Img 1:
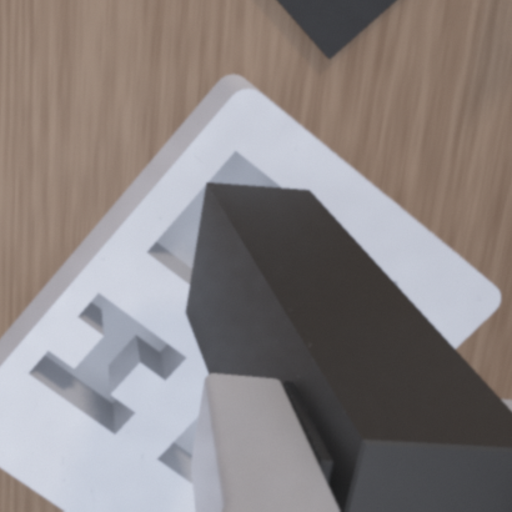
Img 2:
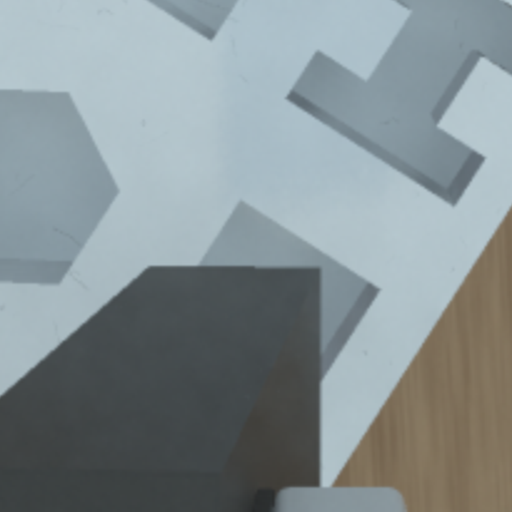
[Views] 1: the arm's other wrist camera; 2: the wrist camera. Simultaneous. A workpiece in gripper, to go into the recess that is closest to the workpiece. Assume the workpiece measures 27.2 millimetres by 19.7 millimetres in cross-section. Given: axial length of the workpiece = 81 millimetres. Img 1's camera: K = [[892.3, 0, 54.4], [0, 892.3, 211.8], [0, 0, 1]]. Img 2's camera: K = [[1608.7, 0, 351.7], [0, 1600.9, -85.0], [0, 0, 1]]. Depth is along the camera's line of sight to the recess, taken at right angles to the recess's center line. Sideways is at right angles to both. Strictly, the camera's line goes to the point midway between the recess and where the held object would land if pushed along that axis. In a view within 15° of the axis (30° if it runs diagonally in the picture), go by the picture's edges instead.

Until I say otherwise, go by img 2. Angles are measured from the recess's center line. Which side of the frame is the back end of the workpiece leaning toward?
Left
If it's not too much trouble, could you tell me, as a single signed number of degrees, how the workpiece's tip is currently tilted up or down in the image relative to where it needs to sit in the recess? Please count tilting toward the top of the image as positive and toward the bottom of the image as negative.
-3°
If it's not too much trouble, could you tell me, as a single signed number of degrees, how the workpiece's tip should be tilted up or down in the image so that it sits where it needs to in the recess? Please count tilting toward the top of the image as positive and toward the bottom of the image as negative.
+3°
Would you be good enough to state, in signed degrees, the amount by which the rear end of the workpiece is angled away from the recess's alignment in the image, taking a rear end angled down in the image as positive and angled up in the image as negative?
-3°
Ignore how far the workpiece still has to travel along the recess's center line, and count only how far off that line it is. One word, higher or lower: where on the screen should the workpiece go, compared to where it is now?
higher
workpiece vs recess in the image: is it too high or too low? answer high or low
low
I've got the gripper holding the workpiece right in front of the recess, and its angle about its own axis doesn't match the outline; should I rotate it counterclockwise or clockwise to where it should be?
Rotate it 33° clockwise.
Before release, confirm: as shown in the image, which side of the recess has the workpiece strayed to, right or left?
Left
